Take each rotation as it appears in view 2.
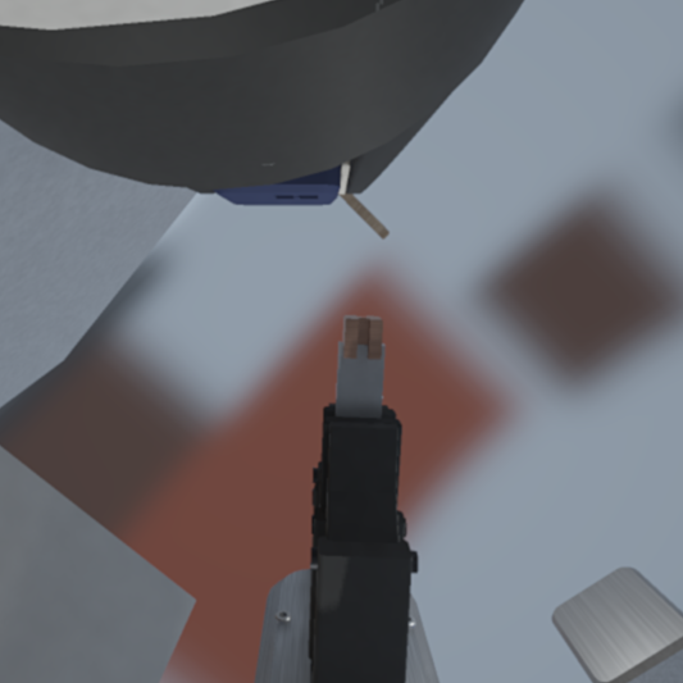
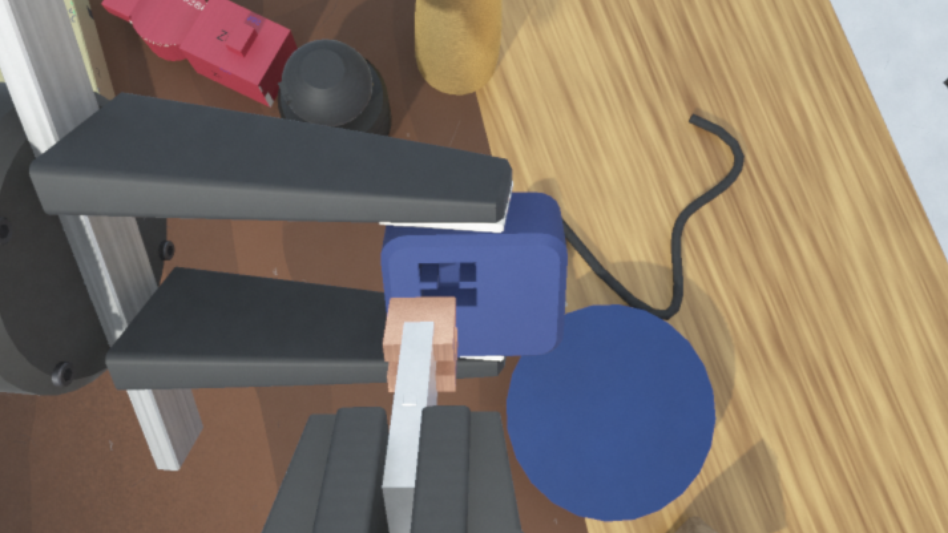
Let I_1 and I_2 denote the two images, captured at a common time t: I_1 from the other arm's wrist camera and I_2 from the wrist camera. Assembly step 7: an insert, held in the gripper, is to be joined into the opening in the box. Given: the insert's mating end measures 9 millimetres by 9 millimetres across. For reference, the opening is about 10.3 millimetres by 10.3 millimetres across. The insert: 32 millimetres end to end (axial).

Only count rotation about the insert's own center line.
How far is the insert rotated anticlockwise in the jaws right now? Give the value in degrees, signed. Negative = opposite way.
0
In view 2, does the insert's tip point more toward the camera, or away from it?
away
